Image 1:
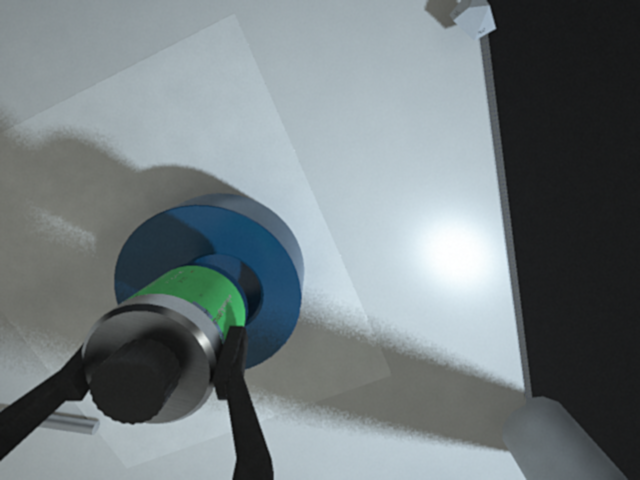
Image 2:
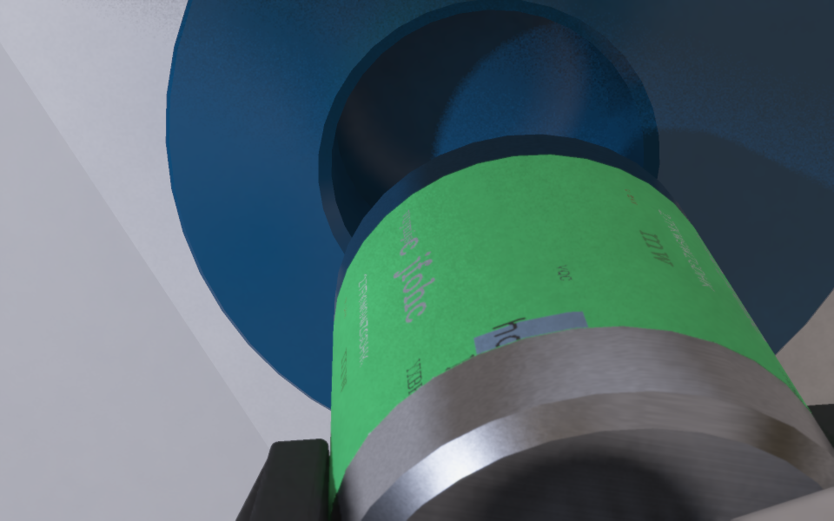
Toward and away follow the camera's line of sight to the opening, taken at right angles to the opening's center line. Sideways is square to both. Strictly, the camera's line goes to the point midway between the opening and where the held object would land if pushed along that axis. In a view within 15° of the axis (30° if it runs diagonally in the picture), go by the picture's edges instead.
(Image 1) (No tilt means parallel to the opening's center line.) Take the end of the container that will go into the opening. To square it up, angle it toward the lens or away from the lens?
Toward the lens
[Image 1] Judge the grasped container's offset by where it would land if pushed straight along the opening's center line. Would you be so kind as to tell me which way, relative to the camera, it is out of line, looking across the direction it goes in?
Toward the camera
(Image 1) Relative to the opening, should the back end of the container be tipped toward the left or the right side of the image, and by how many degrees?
Toward the right side, 3 degrees
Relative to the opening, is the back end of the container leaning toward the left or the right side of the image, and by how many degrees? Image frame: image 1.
Toward the left side, 3 degrees
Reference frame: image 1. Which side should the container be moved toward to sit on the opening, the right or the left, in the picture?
right
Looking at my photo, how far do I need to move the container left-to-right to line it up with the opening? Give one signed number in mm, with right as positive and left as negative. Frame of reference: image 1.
+4.4 mm
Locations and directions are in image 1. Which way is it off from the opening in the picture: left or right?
Left
